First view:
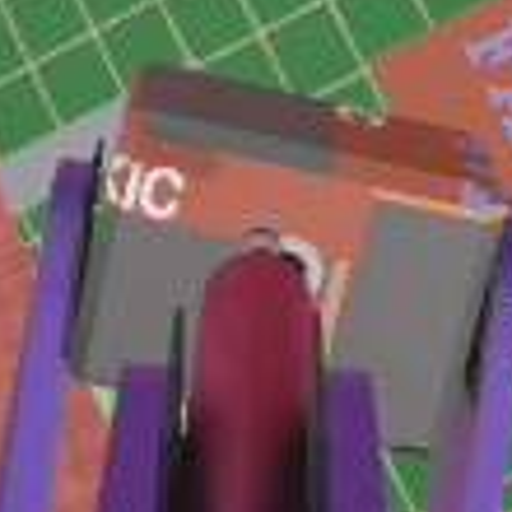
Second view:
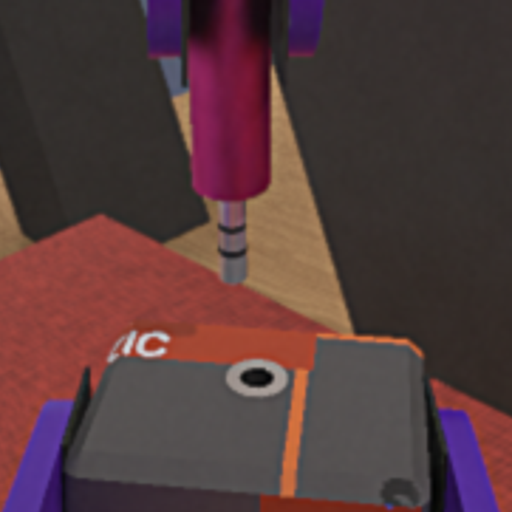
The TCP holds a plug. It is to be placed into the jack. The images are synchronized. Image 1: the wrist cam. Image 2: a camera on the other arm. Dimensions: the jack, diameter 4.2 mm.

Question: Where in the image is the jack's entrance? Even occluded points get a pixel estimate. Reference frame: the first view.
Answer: (285, 271)
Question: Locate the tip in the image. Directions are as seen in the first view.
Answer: (263, 222)
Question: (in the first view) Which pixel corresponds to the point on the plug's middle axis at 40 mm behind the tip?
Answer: (241, 494)
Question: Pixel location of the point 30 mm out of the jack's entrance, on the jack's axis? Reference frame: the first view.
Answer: (288, 432)
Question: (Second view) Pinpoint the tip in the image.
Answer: (233, 279)
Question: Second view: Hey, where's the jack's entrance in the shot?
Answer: (257, 377)
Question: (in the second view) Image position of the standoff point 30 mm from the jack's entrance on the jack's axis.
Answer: (262, 147)
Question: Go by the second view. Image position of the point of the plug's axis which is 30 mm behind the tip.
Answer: (229, 60)
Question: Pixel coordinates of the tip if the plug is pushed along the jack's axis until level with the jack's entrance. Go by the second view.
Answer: (232, 337)
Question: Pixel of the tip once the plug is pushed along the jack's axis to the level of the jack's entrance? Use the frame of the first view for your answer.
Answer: (263, 187)
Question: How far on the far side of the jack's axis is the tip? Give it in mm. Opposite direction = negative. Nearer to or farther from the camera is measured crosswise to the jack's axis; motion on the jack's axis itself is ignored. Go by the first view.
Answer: -9
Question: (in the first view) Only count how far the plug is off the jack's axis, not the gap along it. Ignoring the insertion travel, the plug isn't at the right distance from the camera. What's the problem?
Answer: It's too close to the camera.
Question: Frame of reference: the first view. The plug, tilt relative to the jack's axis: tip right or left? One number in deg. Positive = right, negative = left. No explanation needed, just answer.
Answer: 2
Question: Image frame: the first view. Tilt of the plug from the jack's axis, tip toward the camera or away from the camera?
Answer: Toward
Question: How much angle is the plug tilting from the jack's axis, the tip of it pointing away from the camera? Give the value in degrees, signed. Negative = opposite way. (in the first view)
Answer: -5
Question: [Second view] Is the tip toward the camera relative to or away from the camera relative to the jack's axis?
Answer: Away
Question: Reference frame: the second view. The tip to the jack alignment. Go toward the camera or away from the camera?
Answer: Toward
